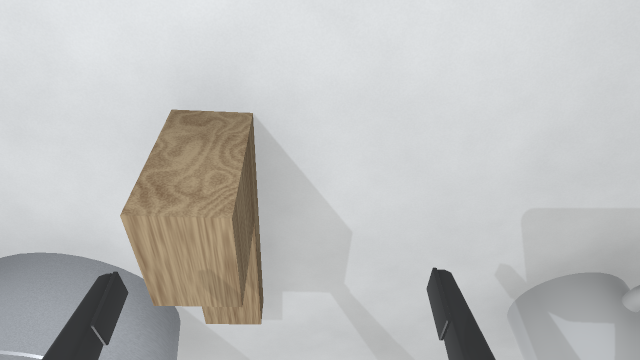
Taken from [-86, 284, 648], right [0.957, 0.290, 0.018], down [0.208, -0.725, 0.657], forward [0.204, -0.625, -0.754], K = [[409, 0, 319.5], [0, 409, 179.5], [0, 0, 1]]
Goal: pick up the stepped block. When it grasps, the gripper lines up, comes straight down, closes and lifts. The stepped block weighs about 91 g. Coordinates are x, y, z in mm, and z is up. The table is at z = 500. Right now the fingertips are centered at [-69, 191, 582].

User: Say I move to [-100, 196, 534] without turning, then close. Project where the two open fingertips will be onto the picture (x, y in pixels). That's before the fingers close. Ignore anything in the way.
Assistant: [74, 138] and [322, 136]

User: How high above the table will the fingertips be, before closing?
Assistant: 34 mm

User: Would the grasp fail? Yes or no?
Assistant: Yes

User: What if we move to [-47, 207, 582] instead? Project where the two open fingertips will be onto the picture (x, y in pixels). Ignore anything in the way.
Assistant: [213, 259] and [533, 255]

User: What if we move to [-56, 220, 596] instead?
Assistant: [162, 269] and [561, 264]

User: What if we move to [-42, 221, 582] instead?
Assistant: [243, 229] and [587, 225]

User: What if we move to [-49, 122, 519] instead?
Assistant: [210, 260] and [375, 258]

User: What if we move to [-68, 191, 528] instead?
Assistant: [177, 160] and [401, 158]

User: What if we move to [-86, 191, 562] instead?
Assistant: [85, 217] and [363, 214]

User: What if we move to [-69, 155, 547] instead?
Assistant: [155, 259] and [367, 257]

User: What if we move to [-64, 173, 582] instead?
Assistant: [142, 318] and [417, 314]
